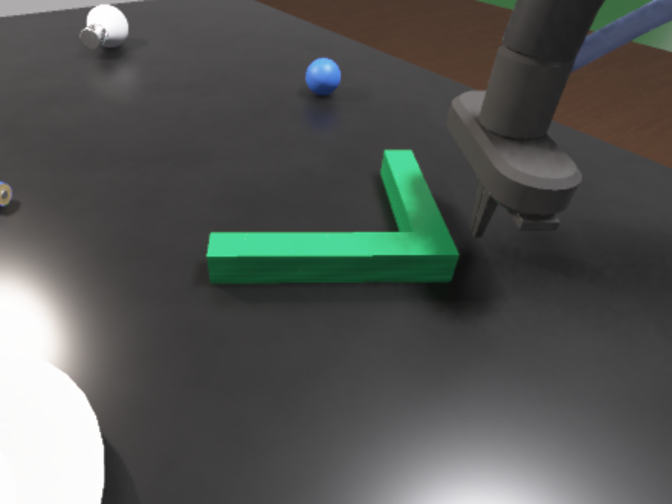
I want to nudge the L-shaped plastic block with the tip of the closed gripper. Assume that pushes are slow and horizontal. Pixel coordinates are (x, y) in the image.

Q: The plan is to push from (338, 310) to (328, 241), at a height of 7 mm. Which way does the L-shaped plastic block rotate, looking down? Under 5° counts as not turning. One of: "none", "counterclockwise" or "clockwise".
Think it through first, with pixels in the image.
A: In the image, it goes mostly up.
The center of mass is at (367, 230). Projected to the push's height, it's at (367, 235).
The push's line passes left of the center of mass.
Pushing up, left of the center of mass, turns it clockwise.
Answer: clockwise
